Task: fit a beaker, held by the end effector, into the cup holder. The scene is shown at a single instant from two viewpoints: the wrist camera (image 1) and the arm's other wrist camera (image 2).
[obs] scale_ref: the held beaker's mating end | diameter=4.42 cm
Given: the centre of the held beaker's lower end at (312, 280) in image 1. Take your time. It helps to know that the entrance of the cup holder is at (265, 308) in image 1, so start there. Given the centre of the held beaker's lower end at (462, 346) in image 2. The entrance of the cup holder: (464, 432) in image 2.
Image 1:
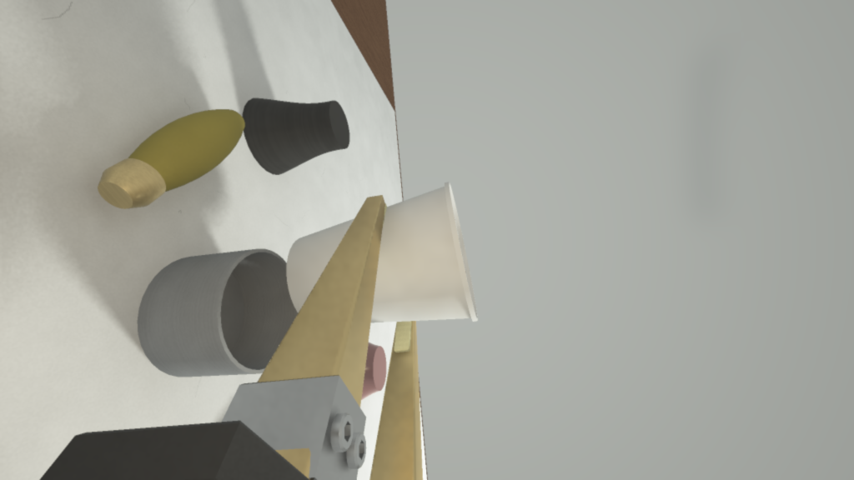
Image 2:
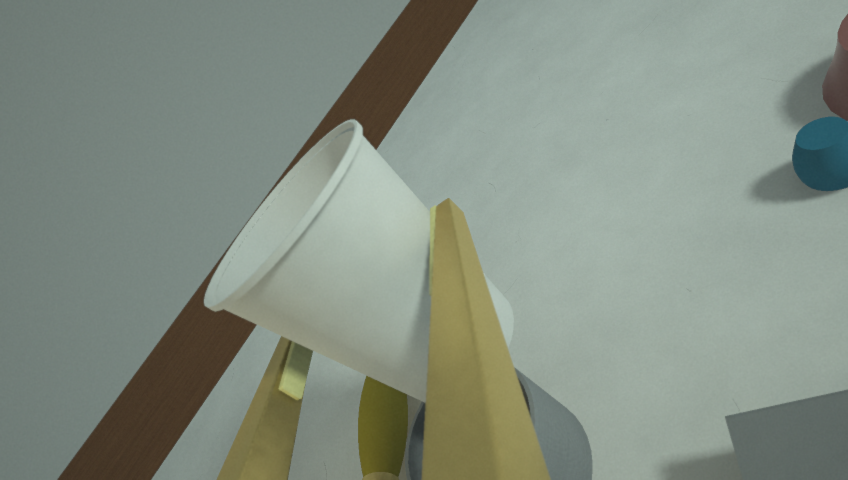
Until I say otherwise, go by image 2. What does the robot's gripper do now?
Tilt the beaker's back end 5.6° toward the viewer, pivoting on its tip. Shift the beaker 22.4 mm toward the bottom of the picture and 12.9 mm toward the viewer. Then guide it straight in.
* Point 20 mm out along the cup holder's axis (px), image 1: (308, 305)
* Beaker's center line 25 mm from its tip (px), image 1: (359, 271)
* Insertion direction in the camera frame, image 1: [-0.98, 0.11, 0.16]
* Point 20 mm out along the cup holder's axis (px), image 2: (423, 406)
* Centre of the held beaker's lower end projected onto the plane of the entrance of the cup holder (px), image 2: (478, 358)
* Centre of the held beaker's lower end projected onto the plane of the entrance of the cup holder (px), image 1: (295, 282)

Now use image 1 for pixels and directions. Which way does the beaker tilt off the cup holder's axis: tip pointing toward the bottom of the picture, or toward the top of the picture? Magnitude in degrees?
5.5° down

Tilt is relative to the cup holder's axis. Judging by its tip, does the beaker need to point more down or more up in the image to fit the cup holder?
up

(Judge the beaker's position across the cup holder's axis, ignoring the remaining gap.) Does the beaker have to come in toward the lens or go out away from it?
in
